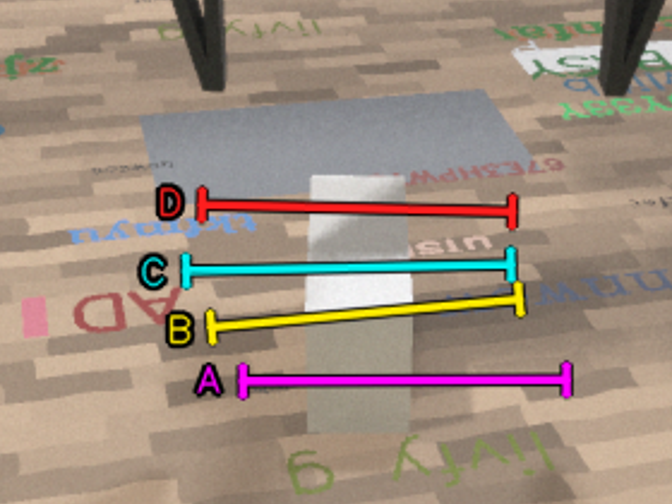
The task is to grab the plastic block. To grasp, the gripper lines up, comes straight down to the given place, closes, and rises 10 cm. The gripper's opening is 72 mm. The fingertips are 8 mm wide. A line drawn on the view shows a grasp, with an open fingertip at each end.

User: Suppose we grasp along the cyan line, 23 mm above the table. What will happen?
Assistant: It's held firmly, and lifts cleanly.
